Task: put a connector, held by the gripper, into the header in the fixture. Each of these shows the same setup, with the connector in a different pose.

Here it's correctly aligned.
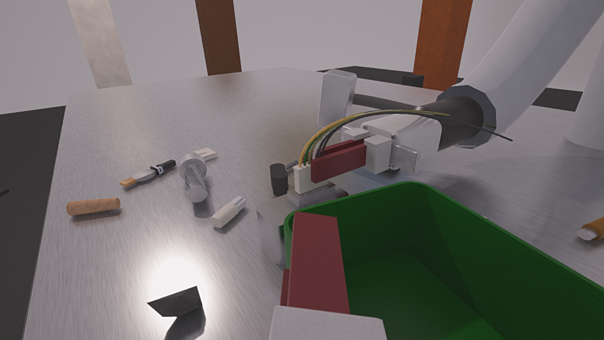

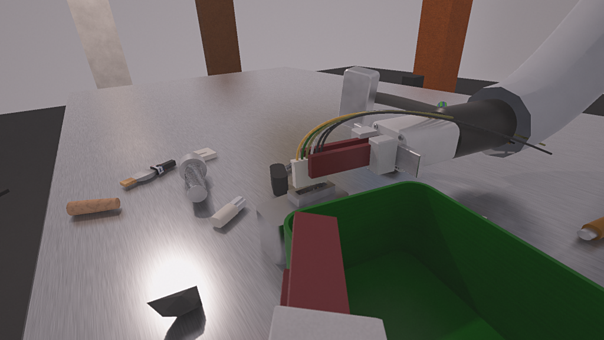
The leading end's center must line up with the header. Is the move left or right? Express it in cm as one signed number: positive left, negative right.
-0.11
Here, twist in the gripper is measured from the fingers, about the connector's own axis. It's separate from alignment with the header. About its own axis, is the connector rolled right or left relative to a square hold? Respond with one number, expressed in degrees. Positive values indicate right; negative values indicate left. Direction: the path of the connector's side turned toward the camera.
0
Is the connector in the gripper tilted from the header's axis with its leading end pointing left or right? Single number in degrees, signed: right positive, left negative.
1
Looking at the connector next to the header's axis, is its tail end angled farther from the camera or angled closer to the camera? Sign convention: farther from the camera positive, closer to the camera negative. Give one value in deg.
6
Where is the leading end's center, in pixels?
(310, 183)
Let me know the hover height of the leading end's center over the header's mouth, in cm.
0.31 cm

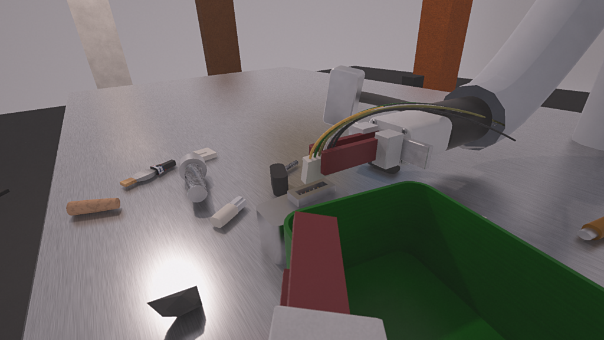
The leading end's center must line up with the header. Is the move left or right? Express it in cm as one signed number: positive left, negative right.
0.49
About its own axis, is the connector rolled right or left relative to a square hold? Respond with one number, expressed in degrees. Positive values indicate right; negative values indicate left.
0
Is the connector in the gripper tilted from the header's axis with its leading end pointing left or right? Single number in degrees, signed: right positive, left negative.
-8
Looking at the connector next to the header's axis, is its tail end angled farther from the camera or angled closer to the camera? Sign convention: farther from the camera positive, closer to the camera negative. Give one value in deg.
-12
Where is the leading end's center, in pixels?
(317, 177)
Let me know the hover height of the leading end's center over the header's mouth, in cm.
0.99 cm

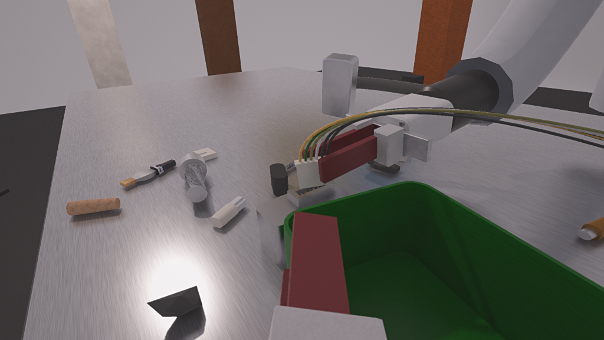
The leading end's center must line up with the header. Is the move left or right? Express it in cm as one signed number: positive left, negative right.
0.42
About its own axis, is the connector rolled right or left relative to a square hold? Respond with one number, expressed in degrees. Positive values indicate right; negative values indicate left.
-30
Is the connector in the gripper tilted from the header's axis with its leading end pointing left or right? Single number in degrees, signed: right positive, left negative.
5
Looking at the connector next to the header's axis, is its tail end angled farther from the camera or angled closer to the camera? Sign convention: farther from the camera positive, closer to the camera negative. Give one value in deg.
-4
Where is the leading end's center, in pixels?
(316, 184)
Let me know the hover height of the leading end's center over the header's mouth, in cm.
0.68 cm

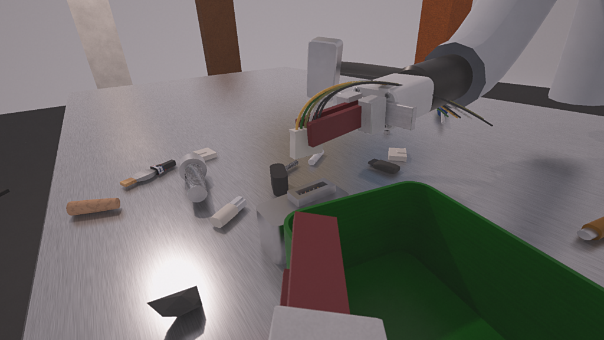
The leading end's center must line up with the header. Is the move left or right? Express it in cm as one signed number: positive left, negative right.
-0.35
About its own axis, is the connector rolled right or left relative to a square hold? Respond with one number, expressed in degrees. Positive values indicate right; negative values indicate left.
0
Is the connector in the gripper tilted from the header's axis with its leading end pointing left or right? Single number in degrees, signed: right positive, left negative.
-3
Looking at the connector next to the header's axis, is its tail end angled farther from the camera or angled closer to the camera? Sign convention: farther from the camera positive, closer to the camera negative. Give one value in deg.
3
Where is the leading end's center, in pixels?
(306, 154)
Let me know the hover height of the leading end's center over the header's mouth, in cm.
2.77 cm
